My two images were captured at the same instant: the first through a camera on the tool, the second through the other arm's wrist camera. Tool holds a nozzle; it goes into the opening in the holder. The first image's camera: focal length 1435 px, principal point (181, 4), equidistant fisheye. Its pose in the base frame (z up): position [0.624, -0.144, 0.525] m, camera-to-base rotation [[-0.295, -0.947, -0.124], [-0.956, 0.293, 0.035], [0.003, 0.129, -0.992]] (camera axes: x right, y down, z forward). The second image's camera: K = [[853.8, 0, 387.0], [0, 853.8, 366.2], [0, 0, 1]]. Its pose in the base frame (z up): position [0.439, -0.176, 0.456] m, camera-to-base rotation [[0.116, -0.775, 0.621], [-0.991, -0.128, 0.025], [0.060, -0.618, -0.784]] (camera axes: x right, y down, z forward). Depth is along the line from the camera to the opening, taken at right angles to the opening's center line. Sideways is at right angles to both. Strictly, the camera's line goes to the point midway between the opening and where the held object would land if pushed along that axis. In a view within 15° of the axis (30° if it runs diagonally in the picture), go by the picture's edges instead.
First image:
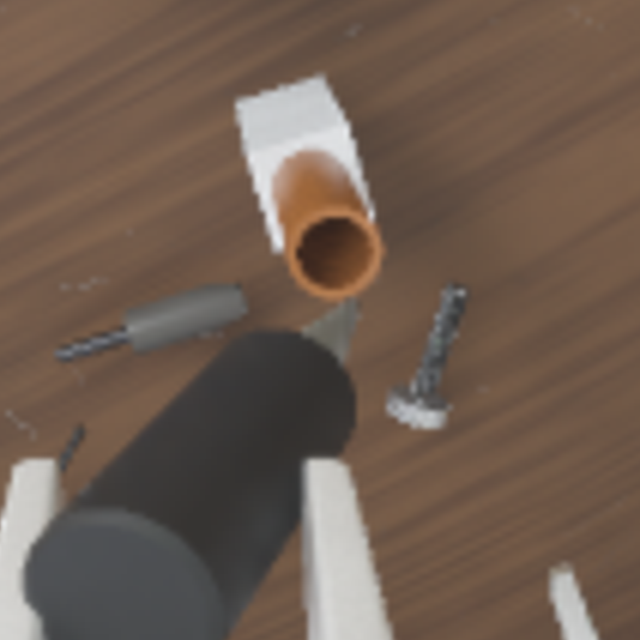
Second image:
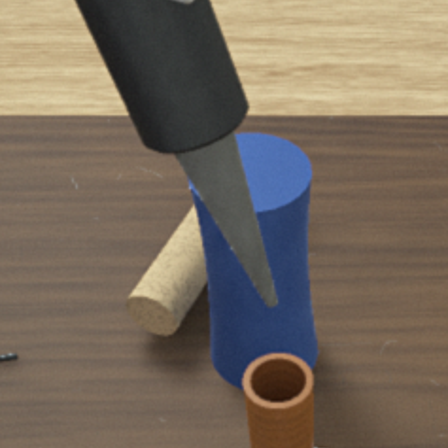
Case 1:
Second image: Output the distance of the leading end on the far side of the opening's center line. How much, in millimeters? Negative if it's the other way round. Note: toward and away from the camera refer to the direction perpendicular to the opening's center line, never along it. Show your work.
The second image: leading end at (272, 303), opening at (278, 380)
The first image: leading end at (353, 306), opening at (335, 253)
Let g be the gap along the axis, d the offset away from the second image's camera, and s the offset to the right in the second image
s ≈ -0.1 mm
In the second image it looks 15.3 mm out along the axis: 0.61 g + 0.79 d = 15.3
In the first image it looks 8.1 mm out along the axis: 0.32 g - 0.93 d - 0.18 s = 8.1
Solving: g = 25.1 mm, d = 0.0 mm
Answer: 0.0
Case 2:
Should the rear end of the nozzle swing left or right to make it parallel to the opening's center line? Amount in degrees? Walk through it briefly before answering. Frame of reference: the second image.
Leading end at (272, 303)
50 mm back along its center line: (170, 63)
If it were straight, that would be at (257, 81)
The difference has a component of 87.9 px left
At about 6.5 px/mm, that's 87.9 / 6.5 = 13.5 mm
Its rear end leans asin(13.5 / 50) = 16° that way, so its leading end points right
Answer: 16° right
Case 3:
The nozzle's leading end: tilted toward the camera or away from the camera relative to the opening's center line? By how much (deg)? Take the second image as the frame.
12° toward
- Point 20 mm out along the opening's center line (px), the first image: (349, 293)
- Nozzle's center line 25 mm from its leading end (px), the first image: (310, 362)
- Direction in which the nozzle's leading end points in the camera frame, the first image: [0.33, -0.10, 0.94]
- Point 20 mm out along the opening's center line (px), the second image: (274, 320)
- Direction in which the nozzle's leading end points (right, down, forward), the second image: [0.24, 0.72, 0.65]
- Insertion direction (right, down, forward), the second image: [-0.06, 0.62, 0.78]
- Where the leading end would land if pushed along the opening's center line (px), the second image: (277, 380)
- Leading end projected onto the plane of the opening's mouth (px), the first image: (334, 254)
